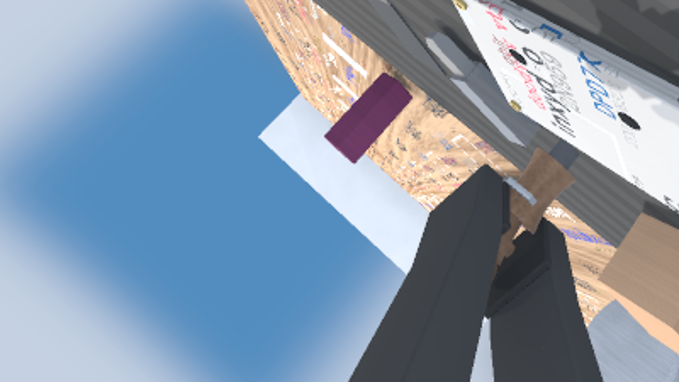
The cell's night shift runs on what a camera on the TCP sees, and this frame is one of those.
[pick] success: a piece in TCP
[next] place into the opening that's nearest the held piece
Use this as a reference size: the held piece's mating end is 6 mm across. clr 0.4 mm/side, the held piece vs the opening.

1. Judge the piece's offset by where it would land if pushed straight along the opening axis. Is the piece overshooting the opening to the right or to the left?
left

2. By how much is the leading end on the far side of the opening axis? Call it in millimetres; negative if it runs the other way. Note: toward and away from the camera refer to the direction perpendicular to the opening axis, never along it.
-3.6

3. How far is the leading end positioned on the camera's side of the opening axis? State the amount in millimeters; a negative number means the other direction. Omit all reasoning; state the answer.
3.6

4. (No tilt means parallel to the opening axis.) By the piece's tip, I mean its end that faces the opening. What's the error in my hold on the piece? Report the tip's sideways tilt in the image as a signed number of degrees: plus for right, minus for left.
2.0°

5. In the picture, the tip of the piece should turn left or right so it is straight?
left
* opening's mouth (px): (629, 121)
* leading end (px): (570, 146)
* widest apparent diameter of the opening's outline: 28 px
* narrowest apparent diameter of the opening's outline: 8 px
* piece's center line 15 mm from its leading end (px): (530, 195)
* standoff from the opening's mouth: 15.4 mm
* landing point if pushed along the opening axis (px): (606, 98)
